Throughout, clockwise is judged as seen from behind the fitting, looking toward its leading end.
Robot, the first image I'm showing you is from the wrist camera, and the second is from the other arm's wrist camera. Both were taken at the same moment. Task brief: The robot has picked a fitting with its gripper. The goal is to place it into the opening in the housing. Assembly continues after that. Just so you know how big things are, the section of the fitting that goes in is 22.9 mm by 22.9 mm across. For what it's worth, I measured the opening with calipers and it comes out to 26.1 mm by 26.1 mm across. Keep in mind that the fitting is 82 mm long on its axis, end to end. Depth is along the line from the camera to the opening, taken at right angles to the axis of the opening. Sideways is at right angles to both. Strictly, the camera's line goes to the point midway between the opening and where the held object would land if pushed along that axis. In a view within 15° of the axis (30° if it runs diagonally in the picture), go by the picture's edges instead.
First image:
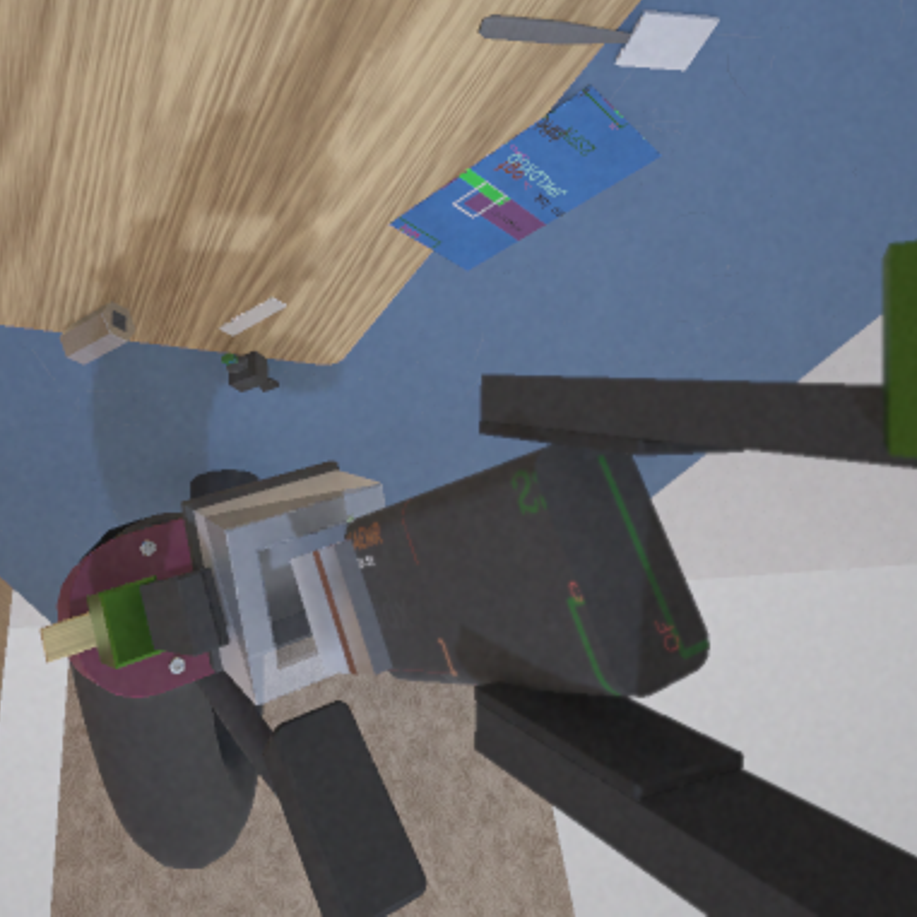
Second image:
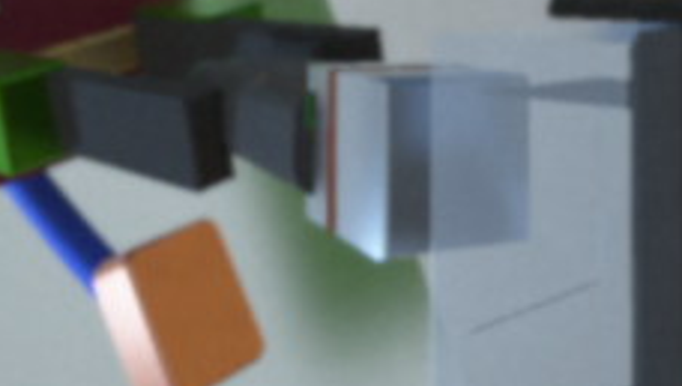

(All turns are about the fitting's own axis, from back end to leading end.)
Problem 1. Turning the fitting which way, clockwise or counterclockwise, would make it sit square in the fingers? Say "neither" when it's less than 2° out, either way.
clockwise
